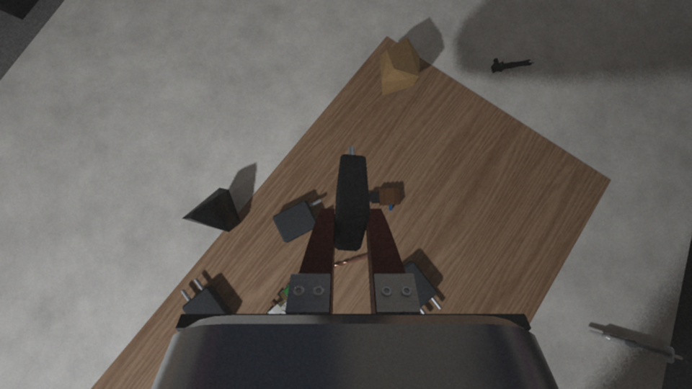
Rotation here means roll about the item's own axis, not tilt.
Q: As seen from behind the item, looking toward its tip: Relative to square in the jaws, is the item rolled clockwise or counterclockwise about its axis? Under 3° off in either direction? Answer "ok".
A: Clockwise
